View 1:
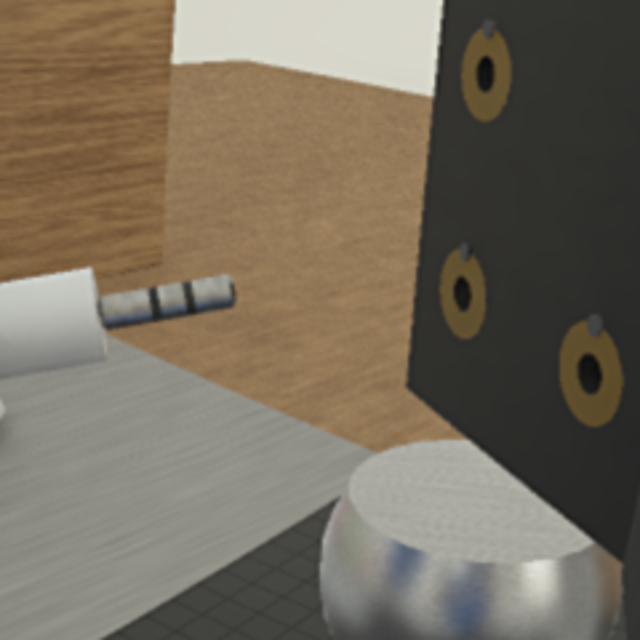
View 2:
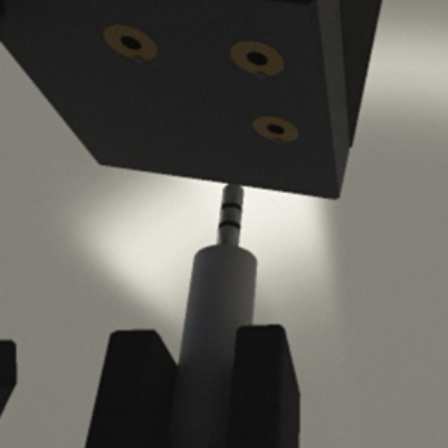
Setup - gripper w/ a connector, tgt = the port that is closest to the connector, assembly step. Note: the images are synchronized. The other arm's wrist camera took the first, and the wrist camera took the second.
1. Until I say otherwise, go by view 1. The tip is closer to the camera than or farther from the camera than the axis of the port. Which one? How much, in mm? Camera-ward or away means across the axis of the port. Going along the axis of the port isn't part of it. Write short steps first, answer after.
View 1: tip at (234, 290), port at (462, 293)
View 2: tip at (233, 188), port at (257, 58)
Let g be the gap along the axis, d the offset away from view 1's camera, and s the offset downward in view 1
s ≈ -1.9 mm
In view 1 it looks 23.0 mm out along the axis: 0.87 g + 0.49 d = 23.0
In view 2 it looks 21.3 mm out along the axis: 0.82 g - 0.36 d - 0.44 s = 21.3
Solving: g = 25.6 mm, d = 1.5 mm
=> 1.5 mm farther

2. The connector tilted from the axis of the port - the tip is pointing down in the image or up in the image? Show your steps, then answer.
Tip at (234, 290)
20 mm back along its center line: (41, 324)
If it were straight, that would be at (40, 300)
The difference has a component of 23.8 px down in the image
At about 10.22 px/mm, that's 23.8 / 10.22 = 2.3 mm
Its back end leans asin(2.3 / 20) = 7° that way, so its tip points up in the image
=> up

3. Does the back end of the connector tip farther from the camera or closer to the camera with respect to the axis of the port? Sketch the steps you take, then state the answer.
If it were straight, the connector would be seen about 71° from end-on
It's seen about 87° from end-on
Its back end leans 87 - 71 = 16° farther from the camera, so its tip points closer to the camera
=> farther
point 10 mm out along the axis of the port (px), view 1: (380, 300)
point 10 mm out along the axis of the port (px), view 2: (243, 104)
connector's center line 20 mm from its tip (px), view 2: (221, 297)
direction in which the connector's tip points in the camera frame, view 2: [-0.03, -0.77, 0.63]
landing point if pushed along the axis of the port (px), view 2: (270, 64)
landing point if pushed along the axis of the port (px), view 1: (454, 276)

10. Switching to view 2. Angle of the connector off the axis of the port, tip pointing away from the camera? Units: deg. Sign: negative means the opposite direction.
+15

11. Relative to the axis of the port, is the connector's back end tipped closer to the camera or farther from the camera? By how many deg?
15° closer
